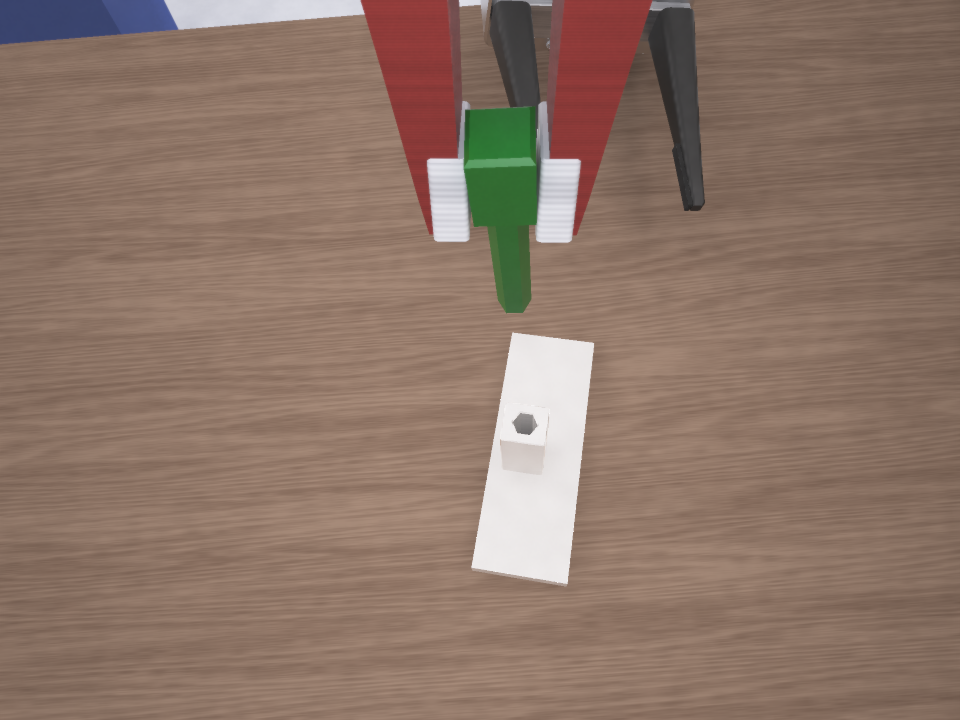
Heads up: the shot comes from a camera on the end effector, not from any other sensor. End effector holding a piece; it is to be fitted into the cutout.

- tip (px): (514, 300)
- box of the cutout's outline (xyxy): [513, 412, 537, 434]
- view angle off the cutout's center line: 22°
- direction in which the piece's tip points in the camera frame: [0.09, 0.34, 0.93]
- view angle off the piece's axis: 25°
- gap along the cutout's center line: 86.3 mm
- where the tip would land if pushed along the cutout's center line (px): (515, 421)
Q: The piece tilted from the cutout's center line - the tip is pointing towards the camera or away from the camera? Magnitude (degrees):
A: away, 7°
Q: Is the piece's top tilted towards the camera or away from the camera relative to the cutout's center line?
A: towards
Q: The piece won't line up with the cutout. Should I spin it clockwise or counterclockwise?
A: Spin it 9° clockwise.
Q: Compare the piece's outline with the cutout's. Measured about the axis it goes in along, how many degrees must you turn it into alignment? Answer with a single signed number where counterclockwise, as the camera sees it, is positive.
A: -9 degrees
